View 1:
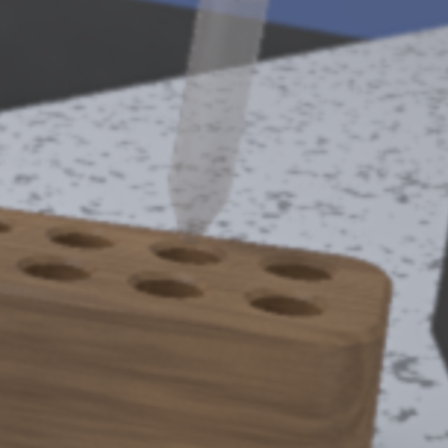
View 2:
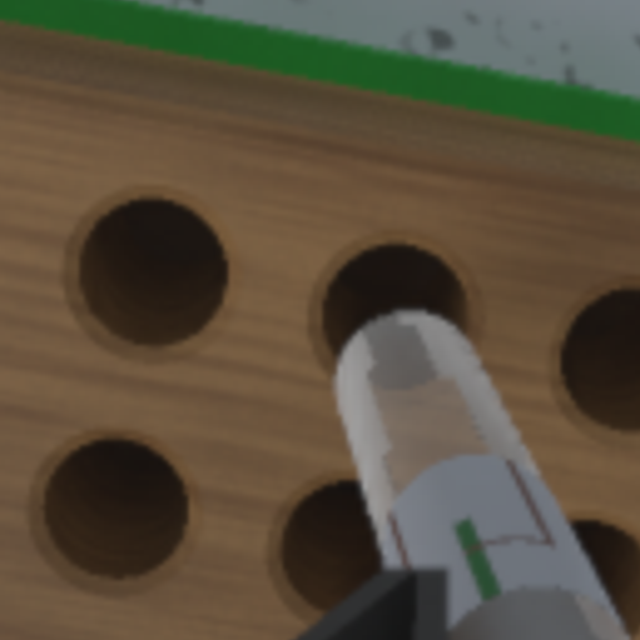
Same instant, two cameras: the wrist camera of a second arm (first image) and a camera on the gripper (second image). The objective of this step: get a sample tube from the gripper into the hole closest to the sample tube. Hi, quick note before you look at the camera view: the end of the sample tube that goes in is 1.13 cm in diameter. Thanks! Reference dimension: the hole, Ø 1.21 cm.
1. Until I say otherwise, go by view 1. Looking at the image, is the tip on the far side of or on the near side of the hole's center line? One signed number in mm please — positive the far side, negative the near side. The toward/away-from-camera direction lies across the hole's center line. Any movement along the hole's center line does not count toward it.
-2
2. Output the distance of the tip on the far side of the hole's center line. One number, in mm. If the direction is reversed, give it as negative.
-2
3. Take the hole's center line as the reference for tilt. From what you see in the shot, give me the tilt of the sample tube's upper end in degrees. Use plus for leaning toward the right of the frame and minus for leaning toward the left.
5°
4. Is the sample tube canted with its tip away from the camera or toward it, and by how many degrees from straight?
Tip away from the camera, 3°
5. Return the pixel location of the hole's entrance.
x=188, y=252
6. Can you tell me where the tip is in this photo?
x=189, y=241
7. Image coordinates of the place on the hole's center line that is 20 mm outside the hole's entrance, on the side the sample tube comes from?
x=198, y=146
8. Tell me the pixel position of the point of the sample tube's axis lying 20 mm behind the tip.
x=208, y=137
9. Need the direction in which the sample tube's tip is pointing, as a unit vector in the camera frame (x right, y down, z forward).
[-0.12, 0.94, 0.32]
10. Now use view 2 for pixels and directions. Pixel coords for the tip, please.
x=394, y=350
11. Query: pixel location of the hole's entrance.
x=396, y=319
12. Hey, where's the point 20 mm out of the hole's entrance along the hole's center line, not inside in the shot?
x=403, y=371
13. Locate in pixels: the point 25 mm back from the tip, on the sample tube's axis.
x=431, y=440
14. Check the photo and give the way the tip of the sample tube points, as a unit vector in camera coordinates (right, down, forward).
[-0.12, -0.33, 0.94]
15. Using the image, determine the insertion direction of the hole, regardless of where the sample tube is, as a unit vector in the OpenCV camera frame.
[-0.04, -0.28, 0.96]
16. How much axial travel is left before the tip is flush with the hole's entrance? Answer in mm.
3 mm
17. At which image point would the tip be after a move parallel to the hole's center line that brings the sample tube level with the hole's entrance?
x=393, y=344
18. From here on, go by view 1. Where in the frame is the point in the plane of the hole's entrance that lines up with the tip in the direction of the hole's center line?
x=187, y=255
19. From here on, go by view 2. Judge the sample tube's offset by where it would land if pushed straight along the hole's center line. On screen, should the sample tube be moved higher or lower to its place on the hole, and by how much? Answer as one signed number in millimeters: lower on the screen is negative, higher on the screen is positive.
+2 mm
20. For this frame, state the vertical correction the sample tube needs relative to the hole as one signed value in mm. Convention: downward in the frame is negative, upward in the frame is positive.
+2 mm
